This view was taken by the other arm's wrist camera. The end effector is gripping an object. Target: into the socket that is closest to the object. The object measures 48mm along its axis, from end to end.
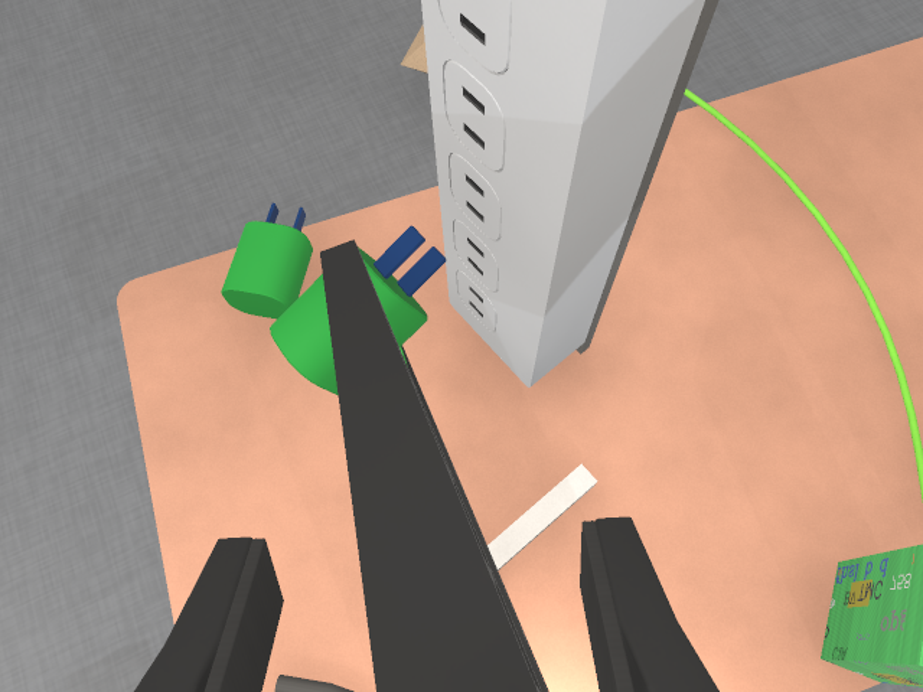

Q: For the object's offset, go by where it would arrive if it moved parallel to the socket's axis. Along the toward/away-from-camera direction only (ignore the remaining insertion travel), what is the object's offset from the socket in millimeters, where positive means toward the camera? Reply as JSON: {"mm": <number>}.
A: {"mm": 2.1}
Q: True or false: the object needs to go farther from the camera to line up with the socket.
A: True
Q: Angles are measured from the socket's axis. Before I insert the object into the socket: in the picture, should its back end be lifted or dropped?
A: Lifted
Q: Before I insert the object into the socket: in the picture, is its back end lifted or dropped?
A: Dropped
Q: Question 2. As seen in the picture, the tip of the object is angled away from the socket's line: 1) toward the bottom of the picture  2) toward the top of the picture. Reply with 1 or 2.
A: 2
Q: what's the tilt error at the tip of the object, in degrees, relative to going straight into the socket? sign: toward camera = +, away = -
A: +17.8°
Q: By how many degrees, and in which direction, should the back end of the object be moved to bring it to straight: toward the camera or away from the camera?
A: 17.8°, toward the camera
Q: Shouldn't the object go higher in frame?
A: Yes
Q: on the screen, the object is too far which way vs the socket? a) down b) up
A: a
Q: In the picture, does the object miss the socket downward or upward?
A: It misses downward in the picture.
